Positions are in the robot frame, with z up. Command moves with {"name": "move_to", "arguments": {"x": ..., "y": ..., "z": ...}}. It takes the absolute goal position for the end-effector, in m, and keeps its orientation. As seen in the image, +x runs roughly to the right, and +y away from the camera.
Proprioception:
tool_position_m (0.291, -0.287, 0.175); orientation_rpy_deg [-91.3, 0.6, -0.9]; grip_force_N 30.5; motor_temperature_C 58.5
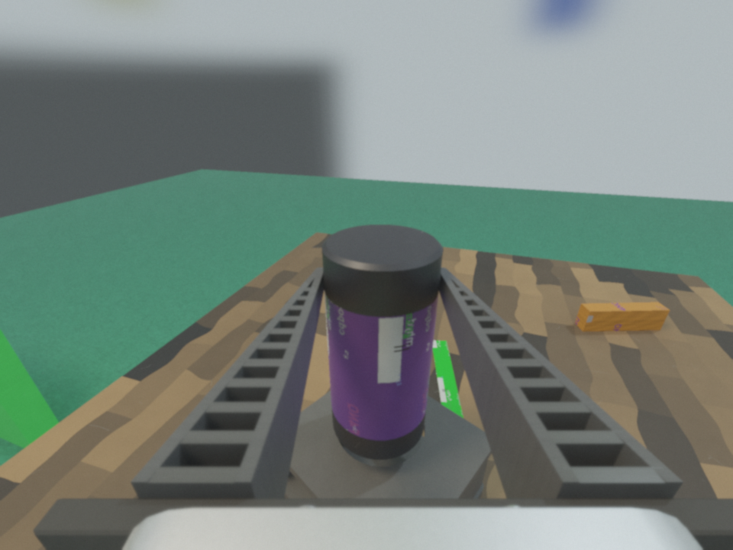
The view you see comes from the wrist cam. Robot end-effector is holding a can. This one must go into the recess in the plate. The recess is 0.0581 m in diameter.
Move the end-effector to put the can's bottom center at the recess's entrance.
{"name": "move_to", "arguments": {"x": 0.293, "y": -0.279, "z": 0.161}}
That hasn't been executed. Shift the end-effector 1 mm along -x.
{"name": "move_to", "arguments": {"x": 0.290, "y": -0.287, "z": 0.175}}
